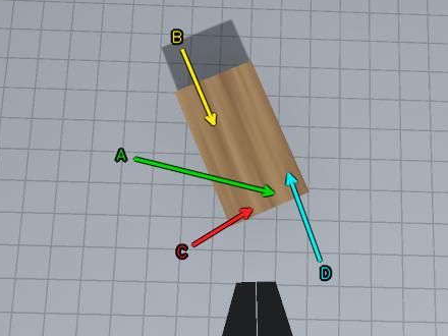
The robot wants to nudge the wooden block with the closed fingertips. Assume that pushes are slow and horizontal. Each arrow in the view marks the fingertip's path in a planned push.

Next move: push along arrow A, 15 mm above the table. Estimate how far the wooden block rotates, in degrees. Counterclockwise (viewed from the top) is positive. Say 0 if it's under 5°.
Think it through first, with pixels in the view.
The push goes from (135, 158) to (272, 192).
In the view, it goes mostly right.
The center of mass is at (241, 143).
The push's line passes below the center of mass.
Pushing right, below the center of mass, turns it counterclockwise.
Answer: 34
